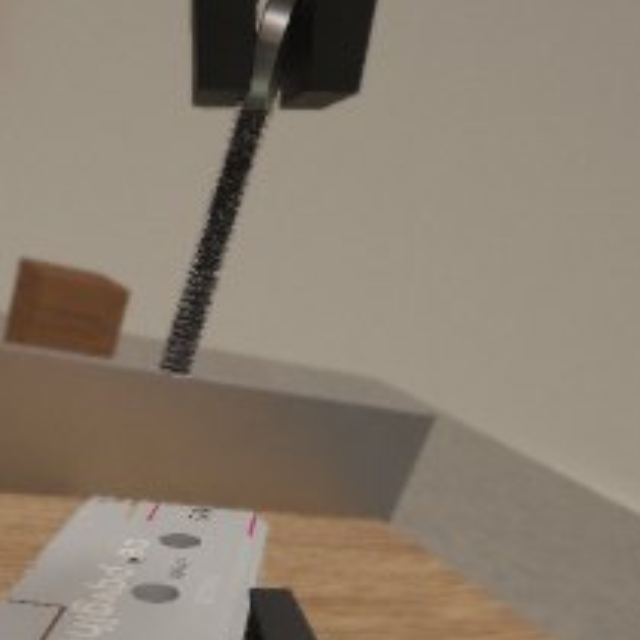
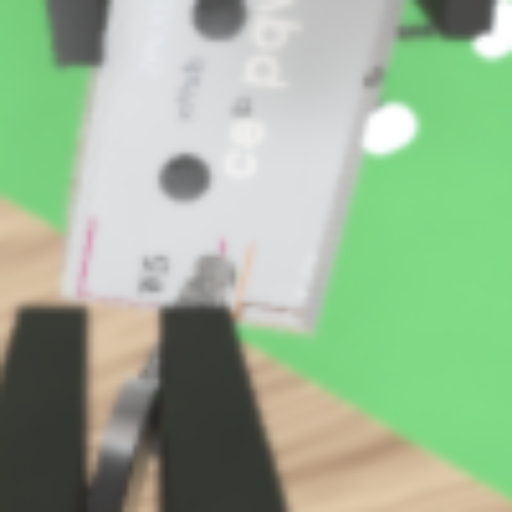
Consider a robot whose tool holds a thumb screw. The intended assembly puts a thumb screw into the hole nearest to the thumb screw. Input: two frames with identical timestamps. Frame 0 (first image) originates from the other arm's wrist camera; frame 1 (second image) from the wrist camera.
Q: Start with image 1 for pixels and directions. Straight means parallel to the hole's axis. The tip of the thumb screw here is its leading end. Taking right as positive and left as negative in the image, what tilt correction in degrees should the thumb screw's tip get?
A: 14°
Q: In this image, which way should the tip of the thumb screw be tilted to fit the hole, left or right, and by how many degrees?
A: Right, 14 degrees
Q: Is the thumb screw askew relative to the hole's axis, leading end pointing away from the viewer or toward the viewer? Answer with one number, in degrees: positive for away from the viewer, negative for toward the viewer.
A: 1
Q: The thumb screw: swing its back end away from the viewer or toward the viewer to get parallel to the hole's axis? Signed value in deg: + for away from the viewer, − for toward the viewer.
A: 1
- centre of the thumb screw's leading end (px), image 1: (173,372)
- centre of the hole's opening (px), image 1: (179,540)
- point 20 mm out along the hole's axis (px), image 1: (190,374)
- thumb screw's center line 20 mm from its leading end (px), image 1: (231,183)
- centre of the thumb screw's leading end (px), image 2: (215,272)
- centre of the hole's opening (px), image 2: (184,178)
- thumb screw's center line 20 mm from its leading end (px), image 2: (161,387)
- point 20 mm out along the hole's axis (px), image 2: (192,274)
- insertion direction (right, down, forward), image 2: [0.03, -0.52, 0.85]
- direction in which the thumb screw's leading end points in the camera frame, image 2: [0.28, -0.48, 0.83]
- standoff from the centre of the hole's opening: 0.020 m
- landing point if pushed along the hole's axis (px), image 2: (204,176)
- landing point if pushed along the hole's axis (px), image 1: (164,540)
